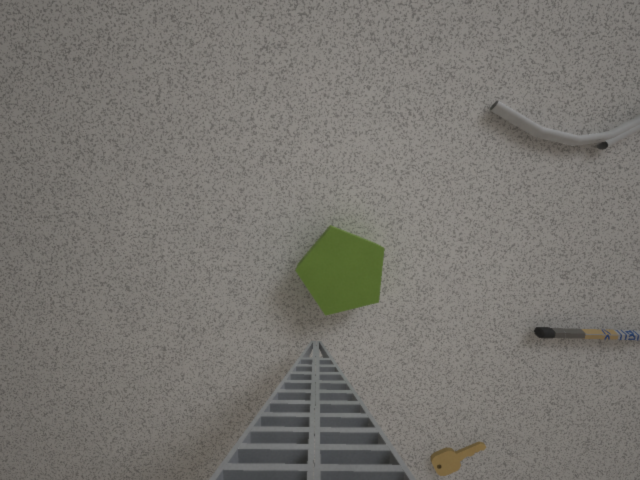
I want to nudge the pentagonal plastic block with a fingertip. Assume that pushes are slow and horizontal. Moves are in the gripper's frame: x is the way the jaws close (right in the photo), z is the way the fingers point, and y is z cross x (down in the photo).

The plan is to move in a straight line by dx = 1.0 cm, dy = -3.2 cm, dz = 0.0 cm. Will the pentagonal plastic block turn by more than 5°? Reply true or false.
false
